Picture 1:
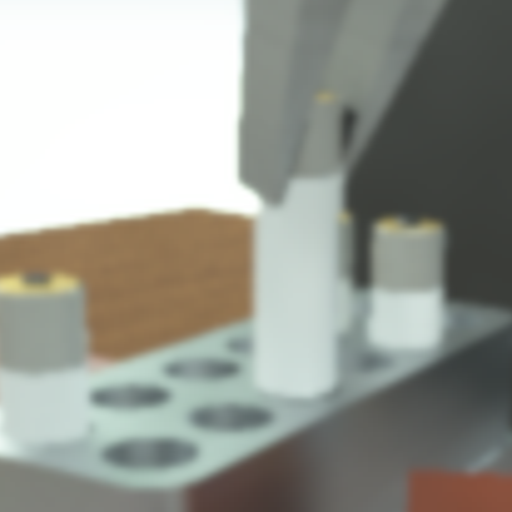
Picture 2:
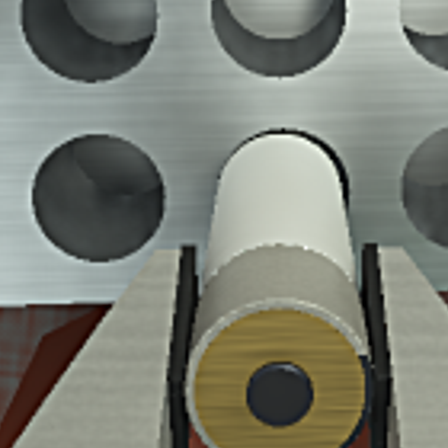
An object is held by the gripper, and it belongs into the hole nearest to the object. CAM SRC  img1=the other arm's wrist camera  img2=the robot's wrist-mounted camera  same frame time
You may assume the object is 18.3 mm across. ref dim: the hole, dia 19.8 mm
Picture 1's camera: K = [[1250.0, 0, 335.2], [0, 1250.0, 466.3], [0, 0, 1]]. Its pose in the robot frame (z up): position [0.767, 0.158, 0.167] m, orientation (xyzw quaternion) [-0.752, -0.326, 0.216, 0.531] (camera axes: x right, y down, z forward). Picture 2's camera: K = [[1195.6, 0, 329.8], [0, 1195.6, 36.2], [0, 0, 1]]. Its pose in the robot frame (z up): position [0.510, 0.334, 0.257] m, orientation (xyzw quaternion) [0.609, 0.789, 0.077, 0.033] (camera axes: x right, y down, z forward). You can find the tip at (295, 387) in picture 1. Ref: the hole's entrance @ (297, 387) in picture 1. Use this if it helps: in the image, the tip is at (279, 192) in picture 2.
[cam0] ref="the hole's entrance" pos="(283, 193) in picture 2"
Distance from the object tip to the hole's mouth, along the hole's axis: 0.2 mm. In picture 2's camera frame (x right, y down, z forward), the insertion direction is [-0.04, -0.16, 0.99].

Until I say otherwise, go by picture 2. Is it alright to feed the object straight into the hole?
No. Move the object 1 mm to the right. Then guide it straight in.
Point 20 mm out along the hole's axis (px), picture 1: (298, 302)
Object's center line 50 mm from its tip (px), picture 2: (279, 327)
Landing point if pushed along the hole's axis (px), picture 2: (279, 192)
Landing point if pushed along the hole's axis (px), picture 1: (295, 387)
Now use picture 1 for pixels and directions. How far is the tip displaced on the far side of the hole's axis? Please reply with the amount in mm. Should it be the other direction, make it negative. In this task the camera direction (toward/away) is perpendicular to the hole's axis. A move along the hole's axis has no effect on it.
0
